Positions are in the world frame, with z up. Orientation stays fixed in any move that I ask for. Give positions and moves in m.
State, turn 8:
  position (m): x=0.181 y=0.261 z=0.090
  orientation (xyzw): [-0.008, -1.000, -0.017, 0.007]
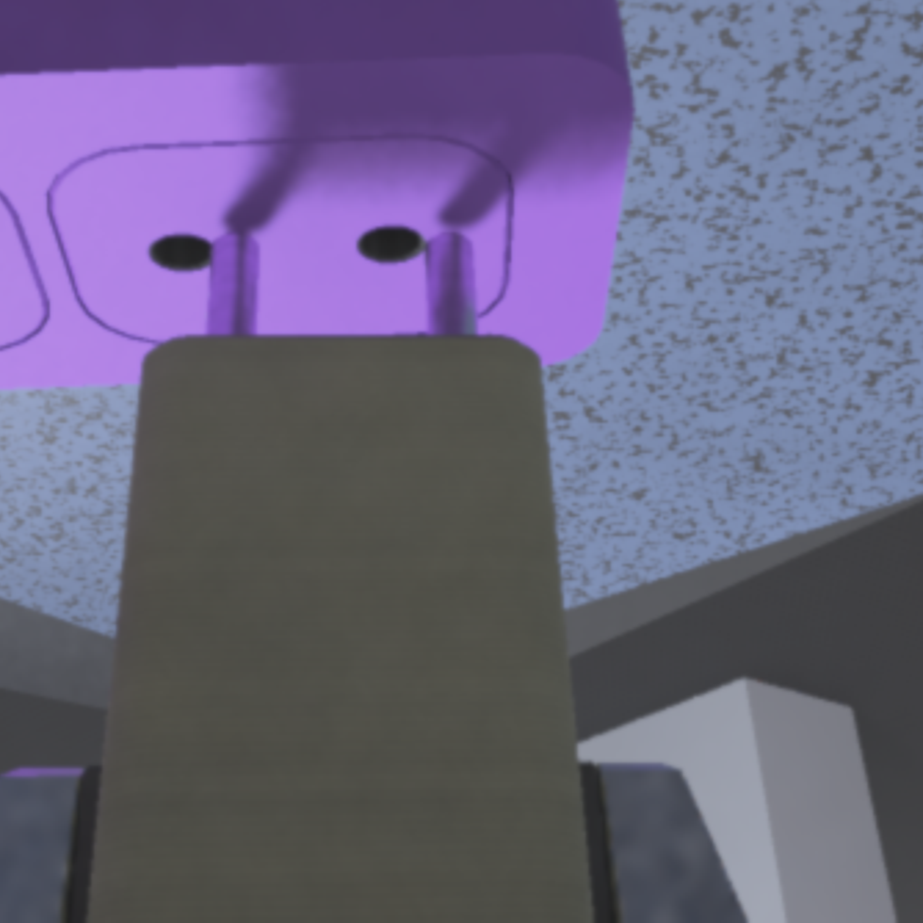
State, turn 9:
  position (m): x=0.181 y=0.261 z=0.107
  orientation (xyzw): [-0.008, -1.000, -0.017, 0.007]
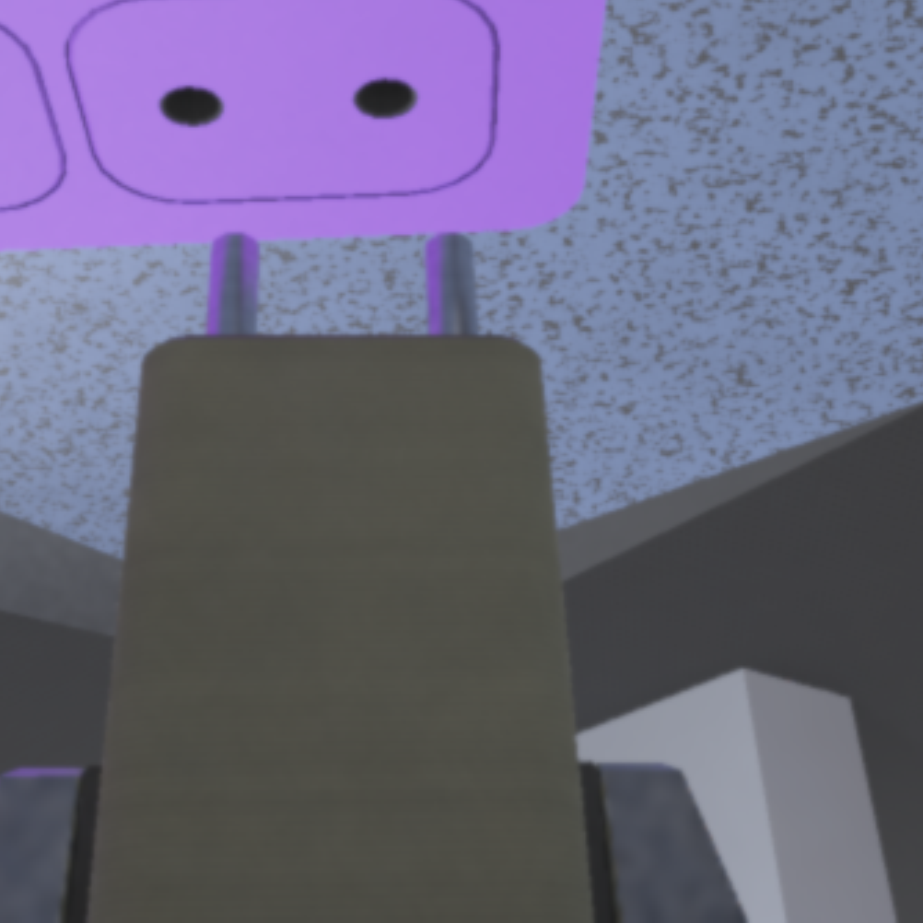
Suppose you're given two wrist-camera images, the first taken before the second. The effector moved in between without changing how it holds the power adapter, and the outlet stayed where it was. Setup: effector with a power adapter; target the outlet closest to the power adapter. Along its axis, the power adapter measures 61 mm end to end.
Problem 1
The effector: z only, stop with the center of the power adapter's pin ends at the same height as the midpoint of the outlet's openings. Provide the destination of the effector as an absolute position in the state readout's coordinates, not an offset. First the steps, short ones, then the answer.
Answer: Now at x=0.181 y=0.261 z=0.107
Move by x=0.000 y=0.000 z=-0.018
x: 0.181 + 0.000 = 0.181
y: 0.261 + 0.000 = 0.261
z: 0.107 - 0.018 = 0.089
Answer: x=0.181 y=0.261 z=0.089
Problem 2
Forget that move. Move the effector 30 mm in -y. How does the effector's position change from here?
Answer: x=0.000 y=-0.030 z=0.000
